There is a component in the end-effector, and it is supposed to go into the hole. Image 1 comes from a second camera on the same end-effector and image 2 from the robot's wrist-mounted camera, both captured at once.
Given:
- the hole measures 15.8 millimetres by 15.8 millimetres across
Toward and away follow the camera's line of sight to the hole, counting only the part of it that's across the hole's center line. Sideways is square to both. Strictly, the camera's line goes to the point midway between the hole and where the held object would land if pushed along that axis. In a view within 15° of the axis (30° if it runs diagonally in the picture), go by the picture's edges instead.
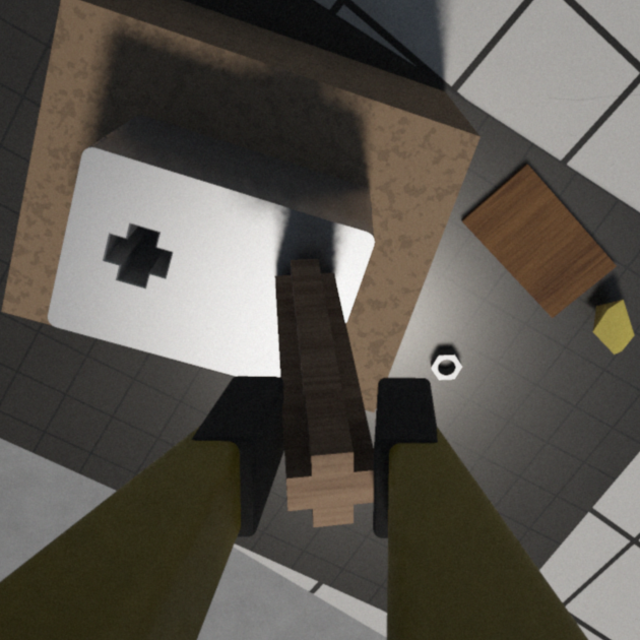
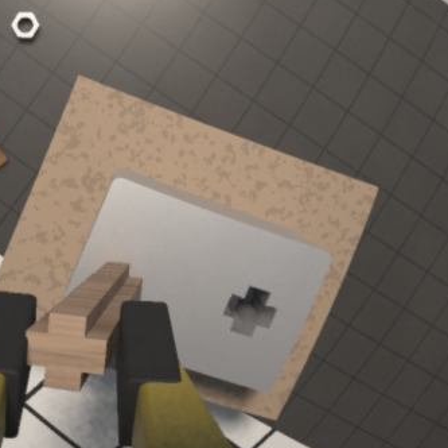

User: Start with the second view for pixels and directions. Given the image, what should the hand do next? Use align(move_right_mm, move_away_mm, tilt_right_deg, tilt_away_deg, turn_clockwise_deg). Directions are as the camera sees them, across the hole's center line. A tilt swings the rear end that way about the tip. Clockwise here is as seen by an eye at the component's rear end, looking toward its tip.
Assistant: align(36.9, 23.1, 5, 7, 18)
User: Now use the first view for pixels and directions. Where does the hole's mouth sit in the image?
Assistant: (137, 256)
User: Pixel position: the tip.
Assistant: (305, 286)
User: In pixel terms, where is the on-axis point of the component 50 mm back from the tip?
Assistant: (320, 396)
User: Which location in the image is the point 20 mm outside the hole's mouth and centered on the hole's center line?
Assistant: (115, 285)
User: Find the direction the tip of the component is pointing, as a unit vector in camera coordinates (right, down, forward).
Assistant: [-0.17, -0.42, 0.89]
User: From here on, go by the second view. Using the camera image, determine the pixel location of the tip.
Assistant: (116, 286)
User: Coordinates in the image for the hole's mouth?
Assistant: (250, 312)
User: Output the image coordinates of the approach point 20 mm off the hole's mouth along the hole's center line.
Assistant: (263, 331)
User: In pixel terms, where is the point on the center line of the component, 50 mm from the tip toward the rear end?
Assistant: (89, 322)
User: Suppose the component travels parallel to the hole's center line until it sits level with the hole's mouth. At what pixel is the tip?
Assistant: (116, 284)
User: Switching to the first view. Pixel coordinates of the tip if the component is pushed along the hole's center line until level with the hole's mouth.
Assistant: (305, 283)
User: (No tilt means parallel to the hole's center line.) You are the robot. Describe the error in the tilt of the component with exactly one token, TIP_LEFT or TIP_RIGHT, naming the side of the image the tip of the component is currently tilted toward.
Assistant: TIP_LEFT
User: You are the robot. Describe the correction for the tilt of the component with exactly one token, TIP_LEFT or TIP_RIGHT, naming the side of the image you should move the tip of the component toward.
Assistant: TIP_RIGHT
